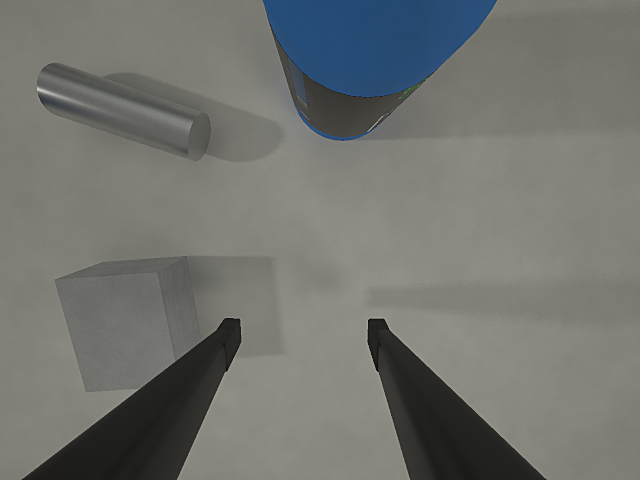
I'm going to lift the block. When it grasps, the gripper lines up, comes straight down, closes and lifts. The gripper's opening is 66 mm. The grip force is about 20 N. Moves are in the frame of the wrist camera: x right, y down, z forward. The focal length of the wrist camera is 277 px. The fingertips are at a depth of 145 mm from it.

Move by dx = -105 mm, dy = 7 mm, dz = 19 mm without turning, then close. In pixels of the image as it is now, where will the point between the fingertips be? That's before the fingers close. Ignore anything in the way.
(129, 332)

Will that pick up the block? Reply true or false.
true

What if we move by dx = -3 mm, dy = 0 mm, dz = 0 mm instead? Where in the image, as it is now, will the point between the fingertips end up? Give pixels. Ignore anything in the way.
(298, 330)

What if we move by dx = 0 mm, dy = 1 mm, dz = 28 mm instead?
(306, 317)

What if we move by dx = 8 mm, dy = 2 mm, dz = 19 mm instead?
(320, 322)
